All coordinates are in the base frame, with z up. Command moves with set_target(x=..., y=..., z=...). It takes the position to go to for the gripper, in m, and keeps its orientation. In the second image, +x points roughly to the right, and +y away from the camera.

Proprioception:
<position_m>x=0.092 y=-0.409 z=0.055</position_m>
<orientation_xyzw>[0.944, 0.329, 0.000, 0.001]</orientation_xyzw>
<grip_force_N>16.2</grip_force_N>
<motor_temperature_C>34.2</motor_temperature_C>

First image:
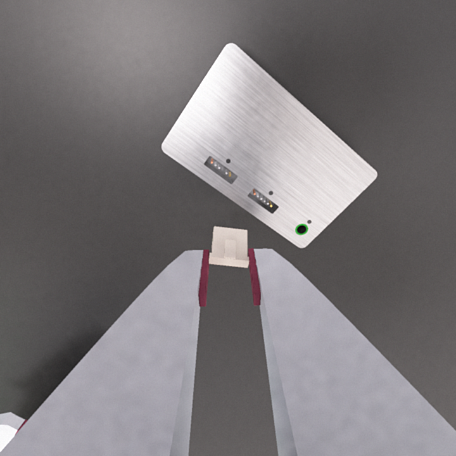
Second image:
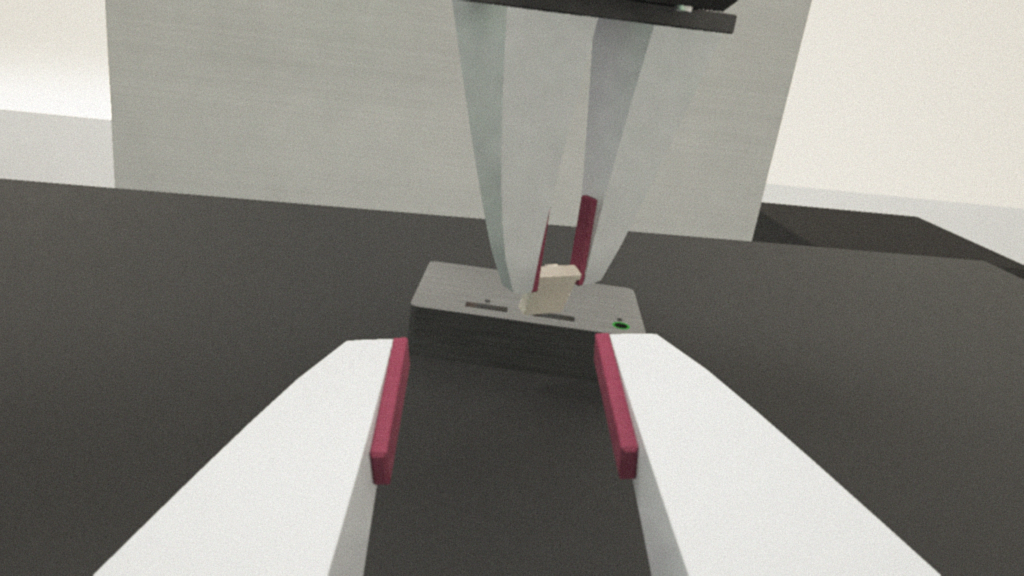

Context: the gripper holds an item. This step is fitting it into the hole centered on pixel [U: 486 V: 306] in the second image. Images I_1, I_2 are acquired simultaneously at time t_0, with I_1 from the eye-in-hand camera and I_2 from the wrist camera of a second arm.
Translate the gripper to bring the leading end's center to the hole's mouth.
set_target(x=0.074, y=-0.391, z=0.046)
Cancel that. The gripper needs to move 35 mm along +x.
set_target(x=0.127, y=-0.409, z=0.055)
